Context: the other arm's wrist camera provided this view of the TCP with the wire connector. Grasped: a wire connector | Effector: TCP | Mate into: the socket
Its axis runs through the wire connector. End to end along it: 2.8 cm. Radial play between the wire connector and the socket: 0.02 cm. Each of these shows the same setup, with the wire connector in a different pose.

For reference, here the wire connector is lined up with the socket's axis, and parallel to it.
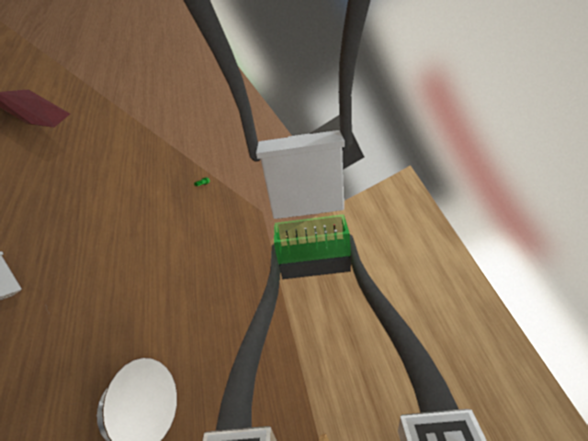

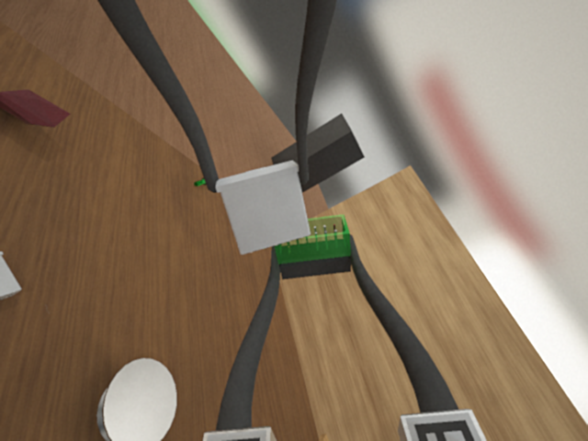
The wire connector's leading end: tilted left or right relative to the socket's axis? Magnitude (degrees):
3° right
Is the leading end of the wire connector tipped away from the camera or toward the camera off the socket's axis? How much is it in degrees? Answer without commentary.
12° toward
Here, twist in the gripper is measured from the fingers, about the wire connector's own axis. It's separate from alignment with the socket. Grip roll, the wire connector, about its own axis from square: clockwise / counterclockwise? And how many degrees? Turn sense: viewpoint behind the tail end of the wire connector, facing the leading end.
11° counterclockwise
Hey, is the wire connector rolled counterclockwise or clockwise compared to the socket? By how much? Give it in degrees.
13° counterclockwise
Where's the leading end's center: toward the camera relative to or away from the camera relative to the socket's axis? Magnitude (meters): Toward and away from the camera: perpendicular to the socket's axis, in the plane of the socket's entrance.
0.0067 m toward
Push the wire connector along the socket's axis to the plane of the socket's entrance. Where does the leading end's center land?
(275, 243)
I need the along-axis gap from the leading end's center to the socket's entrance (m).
0.0023

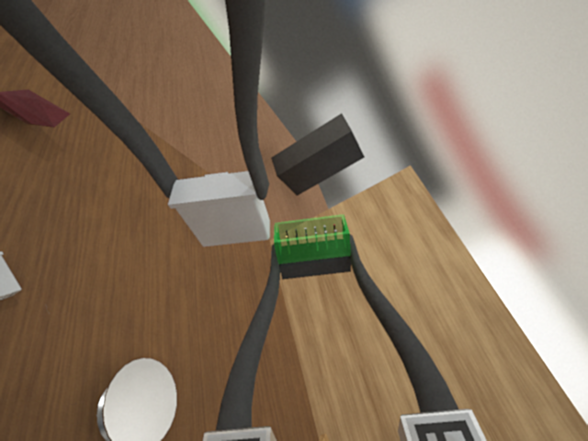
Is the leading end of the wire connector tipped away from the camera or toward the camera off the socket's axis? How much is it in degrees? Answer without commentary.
18° away
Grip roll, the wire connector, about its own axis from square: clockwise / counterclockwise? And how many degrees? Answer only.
10° counterclockwise
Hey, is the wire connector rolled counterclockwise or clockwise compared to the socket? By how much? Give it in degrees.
1° clockwise
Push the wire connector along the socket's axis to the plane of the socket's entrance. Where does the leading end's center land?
(238, 239)
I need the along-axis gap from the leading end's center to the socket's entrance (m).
0.0037

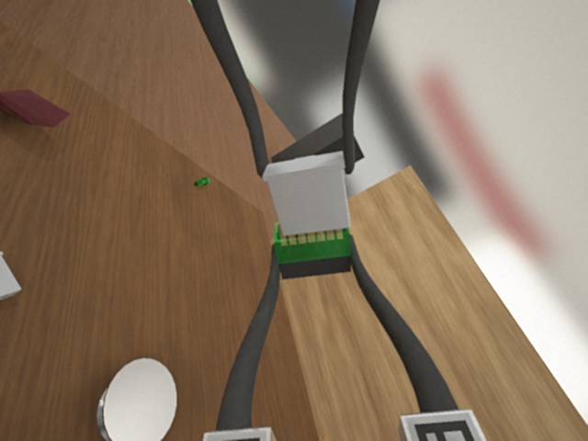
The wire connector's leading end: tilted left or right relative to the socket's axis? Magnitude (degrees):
5° right
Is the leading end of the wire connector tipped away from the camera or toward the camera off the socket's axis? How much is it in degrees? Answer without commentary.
2° toward
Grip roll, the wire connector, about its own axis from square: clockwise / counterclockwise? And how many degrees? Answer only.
9° counterclockwise
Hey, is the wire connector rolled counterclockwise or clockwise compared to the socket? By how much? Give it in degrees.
6° clockwise
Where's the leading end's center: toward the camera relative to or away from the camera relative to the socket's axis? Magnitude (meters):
0.0001 m toward
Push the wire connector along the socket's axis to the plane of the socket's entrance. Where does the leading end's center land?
(316, 227)
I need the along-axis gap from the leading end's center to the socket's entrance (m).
0.0014

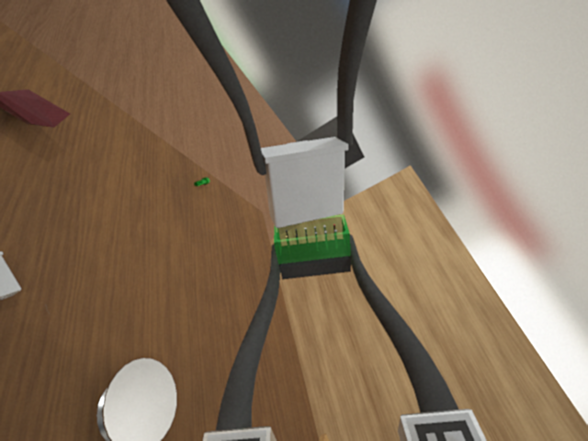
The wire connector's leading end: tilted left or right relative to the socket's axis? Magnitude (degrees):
4° left
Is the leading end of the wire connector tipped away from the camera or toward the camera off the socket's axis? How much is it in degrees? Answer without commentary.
4° toward
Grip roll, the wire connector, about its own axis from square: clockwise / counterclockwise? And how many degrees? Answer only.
1° counterclockwise
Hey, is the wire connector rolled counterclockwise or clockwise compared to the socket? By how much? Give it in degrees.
16° counterclockwise
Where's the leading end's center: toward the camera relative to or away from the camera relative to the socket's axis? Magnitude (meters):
0.0021 m toward
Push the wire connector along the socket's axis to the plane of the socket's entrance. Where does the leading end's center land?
(308, 230)
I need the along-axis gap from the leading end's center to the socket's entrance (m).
0.0084

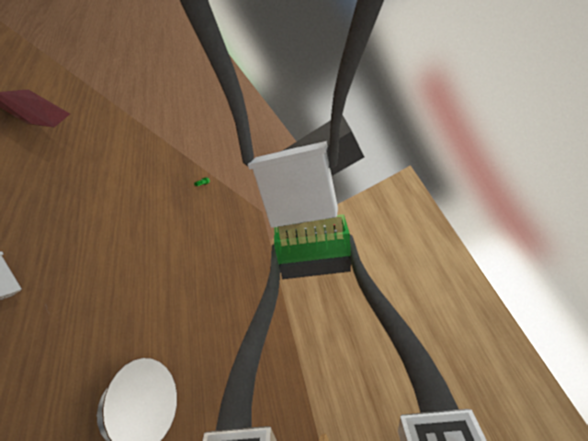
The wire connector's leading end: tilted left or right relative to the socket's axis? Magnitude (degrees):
6° right
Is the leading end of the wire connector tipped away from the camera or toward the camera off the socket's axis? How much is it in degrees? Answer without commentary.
11° toward
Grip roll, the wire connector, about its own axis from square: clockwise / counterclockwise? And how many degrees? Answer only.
2° clockwise
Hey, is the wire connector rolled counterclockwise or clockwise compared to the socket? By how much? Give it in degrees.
9° clockwise
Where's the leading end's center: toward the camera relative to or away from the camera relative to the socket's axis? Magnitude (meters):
0.0017 m away
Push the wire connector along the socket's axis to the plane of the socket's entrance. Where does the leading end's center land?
(305, 226)
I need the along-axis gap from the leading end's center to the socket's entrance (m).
0.0047

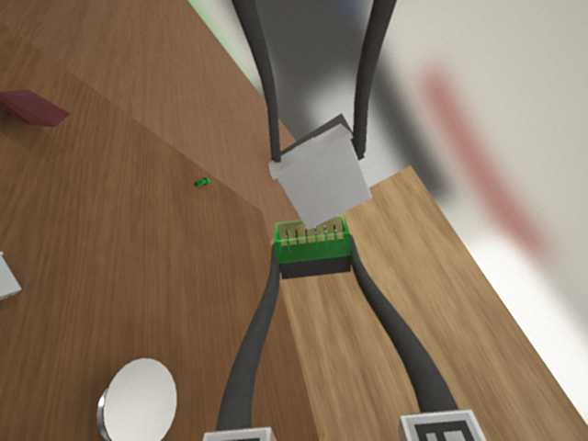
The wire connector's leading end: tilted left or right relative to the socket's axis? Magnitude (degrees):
18° right
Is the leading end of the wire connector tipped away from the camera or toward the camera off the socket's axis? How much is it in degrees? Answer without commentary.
3° away
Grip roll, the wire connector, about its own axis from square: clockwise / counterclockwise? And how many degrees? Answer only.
5° counterclockwise
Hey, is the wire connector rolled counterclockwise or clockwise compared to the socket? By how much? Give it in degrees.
8° counterclockwise
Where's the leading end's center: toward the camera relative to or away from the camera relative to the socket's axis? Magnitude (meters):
0.0010 m toward
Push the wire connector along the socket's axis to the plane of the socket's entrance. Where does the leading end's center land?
(336, 226)
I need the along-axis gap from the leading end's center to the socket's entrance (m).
0.0095
